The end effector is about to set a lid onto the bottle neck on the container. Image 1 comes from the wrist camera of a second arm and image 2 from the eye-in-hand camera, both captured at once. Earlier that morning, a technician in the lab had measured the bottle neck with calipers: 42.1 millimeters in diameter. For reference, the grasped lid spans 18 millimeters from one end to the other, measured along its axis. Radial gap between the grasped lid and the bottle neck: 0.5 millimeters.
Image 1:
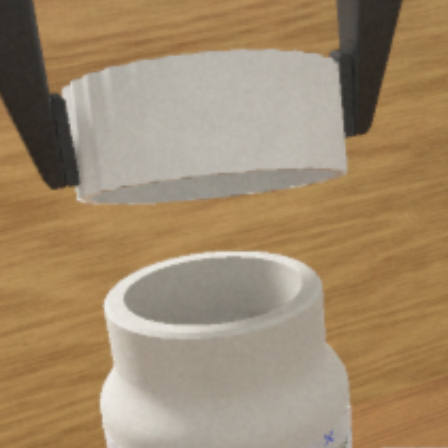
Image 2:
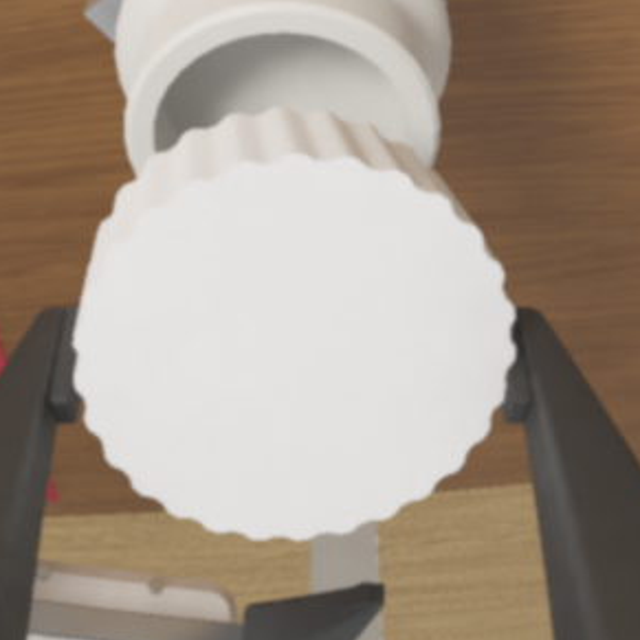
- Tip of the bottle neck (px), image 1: (212, 288)
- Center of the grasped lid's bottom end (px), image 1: (213, 187)
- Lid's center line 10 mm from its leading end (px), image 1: (206, 128)
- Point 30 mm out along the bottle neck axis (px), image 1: (193, 128)
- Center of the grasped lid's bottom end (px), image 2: (283, 296)
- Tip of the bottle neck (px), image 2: (282, 143)
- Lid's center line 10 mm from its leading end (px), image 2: (291, 334)
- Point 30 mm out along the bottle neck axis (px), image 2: (280, 309)
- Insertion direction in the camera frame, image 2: [0.00, -0.74, 0.67]
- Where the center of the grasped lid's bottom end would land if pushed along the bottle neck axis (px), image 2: (284, 184)
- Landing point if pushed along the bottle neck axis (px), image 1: (225, 300)

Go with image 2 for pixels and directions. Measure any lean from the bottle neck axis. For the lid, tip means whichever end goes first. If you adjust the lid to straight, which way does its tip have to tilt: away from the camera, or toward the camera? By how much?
Toward the camera, 21 degrees

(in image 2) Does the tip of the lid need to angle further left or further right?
Further right

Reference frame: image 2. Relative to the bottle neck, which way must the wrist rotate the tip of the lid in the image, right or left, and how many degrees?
Right, 5 degrees

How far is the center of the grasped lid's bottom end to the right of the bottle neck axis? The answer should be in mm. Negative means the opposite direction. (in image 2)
0.4

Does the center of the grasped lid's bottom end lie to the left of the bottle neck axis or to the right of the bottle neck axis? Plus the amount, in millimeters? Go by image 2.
0.4 mm right

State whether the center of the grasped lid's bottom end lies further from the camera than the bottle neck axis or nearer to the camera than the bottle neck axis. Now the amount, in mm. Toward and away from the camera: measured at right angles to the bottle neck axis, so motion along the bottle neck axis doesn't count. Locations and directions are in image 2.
7.1 mm further

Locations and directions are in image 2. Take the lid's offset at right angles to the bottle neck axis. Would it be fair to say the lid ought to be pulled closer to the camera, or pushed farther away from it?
pulled
